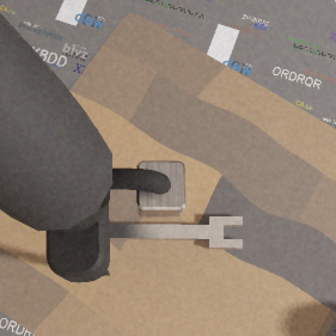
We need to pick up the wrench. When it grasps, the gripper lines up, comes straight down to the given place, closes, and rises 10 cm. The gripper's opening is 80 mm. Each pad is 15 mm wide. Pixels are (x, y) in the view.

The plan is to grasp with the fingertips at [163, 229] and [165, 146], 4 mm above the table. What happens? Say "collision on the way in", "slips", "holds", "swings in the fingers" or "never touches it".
collision on the way in
